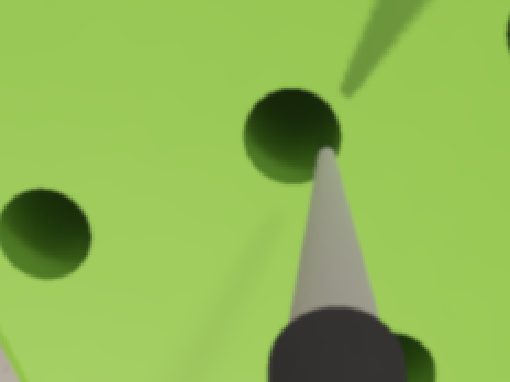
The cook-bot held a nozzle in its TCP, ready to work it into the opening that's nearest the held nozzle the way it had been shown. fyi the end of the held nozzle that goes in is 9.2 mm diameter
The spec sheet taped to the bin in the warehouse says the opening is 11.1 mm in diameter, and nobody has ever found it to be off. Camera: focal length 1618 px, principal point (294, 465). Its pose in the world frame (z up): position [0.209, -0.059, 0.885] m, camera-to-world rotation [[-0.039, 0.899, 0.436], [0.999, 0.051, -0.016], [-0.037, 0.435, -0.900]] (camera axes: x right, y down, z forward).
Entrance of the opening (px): (292, 136)
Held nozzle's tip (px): (326, 156)
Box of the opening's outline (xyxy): [243, 87, 341, 184]
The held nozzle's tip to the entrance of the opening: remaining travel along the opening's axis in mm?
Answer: Hard to tell from nearly end-on: probably 0 to 19 mm. A look from the side would settle it.
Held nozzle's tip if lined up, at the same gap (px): (289, 155)
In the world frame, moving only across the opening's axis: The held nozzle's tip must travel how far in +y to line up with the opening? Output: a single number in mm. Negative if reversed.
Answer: -4.0
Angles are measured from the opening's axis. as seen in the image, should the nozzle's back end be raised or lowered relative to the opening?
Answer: it should be raised.
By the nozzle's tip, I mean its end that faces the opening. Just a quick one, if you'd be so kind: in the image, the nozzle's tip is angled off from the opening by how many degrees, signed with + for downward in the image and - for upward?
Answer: -8°
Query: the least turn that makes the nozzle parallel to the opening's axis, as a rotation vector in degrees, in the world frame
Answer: [2, -8, 0]
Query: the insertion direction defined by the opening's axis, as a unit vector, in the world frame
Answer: [0.00, 0.00, -1.00]
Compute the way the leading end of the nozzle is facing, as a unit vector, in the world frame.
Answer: [-0.14, -0.04, -0.99]
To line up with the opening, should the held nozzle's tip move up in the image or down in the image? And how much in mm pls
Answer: 0.0 mm
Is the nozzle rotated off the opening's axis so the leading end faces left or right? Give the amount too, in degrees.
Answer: 2° left
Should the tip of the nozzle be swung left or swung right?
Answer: It should be swung right.
